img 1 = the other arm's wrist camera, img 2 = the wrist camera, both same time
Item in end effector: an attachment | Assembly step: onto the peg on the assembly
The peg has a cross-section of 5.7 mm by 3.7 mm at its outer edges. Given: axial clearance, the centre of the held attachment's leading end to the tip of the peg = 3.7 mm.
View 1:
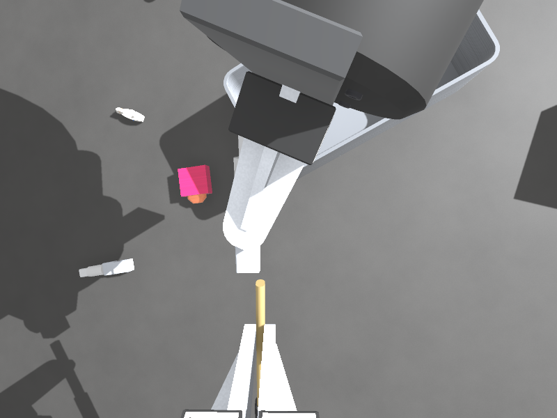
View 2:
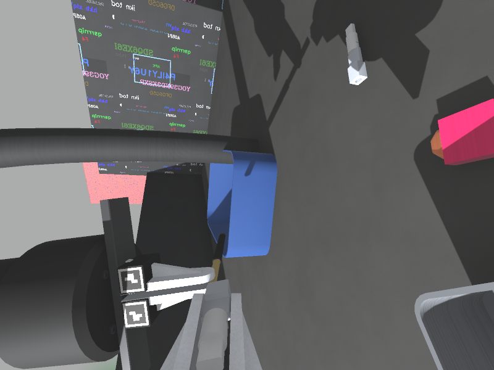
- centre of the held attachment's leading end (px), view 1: [248, 266]
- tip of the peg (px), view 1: [260, 283]
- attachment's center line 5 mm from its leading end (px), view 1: [248, 256]
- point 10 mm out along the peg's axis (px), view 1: [260, 261]
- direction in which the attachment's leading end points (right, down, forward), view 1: [0.00, 0.96, 0.27]
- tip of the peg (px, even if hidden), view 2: [208, 297]
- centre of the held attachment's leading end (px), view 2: [219, 289]
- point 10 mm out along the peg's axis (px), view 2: [206, 306]
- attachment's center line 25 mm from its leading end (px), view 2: [216, 313]
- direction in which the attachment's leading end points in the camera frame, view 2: [-0.06, 0.01, 1.00]
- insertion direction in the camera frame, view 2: [-0.06, 0.00, 1.00]
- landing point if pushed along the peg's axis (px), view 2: [219, 286]
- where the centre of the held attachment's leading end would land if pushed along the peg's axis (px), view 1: [249, 274]

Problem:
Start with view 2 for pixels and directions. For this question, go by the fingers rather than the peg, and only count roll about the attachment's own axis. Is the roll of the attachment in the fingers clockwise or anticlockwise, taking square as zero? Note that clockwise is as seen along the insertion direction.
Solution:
anticlockwise

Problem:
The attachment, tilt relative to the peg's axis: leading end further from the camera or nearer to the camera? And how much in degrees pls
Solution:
1° further

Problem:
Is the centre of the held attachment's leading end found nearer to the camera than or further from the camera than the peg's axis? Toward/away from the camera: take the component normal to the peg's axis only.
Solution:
nearer

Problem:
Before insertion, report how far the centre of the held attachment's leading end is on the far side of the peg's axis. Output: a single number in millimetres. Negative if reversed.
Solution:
-7

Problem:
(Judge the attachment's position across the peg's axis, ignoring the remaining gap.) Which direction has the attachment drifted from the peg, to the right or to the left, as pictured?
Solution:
It has drifted to the right.

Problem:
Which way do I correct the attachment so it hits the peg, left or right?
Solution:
left

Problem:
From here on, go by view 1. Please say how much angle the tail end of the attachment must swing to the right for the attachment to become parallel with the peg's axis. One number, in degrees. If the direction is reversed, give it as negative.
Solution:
1

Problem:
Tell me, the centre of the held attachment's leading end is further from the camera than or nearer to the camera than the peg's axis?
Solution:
further

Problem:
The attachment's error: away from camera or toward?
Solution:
Away from the camera.
